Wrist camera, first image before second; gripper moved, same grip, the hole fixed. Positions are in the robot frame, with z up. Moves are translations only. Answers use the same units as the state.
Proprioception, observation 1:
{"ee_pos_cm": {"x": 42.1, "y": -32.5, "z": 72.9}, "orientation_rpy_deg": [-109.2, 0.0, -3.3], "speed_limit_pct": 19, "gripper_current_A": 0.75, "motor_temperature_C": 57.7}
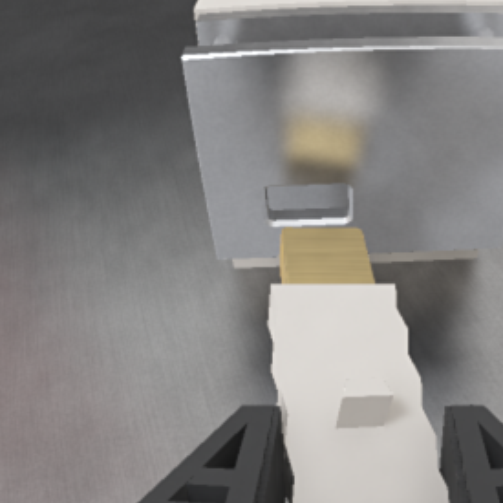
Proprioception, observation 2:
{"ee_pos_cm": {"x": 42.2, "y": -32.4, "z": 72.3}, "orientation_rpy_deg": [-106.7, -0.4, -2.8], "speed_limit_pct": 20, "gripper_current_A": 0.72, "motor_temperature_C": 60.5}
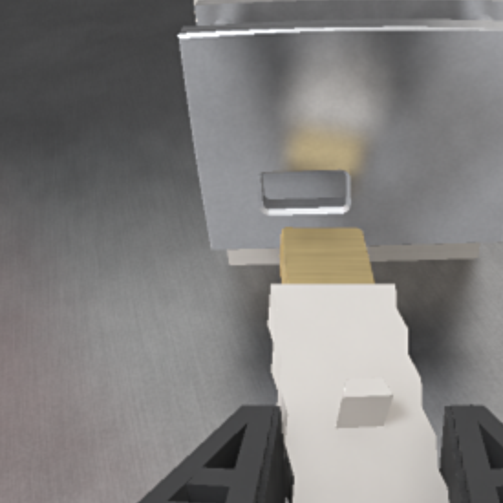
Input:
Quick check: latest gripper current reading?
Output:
0.72 A

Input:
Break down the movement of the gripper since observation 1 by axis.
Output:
{"x": 0.1, "y": 0.1, "z": -0.6}

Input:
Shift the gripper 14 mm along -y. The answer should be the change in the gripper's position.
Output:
{"x": 0.0, "y": -1.4, "z": 0.0}
